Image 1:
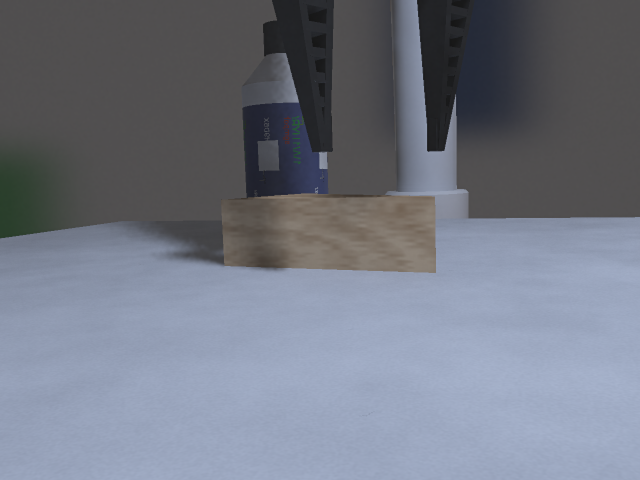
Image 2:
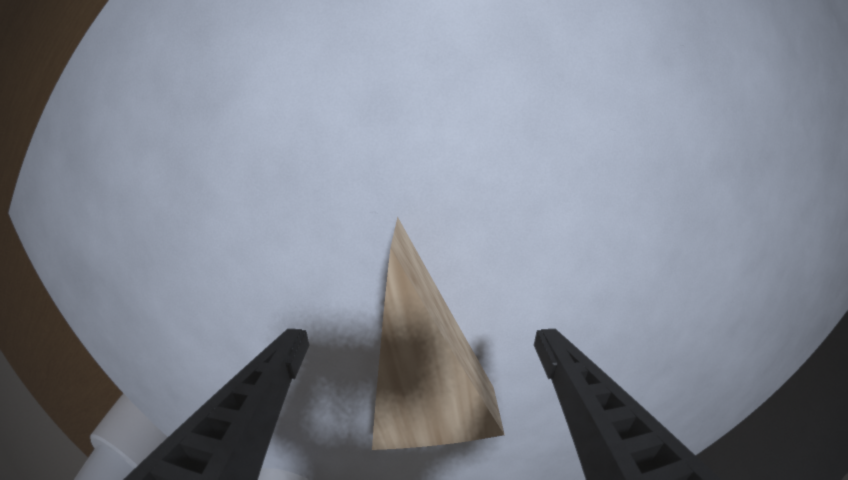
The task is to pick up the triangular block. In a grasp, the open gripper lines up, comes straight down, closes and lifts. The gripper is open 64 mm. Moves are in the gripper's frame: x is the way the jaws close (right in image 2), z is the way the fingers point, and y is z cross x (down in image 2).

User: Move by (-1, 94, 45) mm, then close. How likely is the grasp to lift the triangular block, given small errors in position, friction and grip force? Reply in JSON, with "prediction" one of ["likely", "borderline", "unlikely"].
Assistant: {"prediction": "unlikely"}
